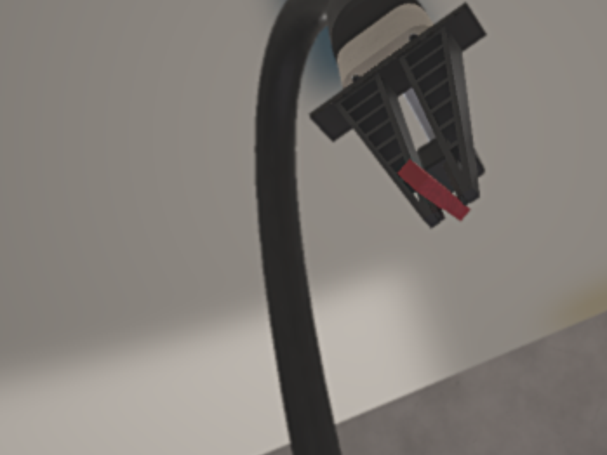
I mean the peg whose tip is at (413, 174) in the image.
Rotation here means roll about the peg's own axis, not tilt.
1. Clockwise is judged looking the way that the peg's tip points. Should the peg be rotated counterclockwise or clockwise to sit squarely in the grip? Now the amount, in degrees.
17° counterclockwise
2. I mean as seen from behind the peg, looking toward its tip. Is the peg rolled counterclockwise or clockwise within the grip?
clockwise
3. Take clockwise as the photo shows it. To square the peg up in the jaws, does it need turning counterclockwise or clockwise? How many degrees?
17° clockwise
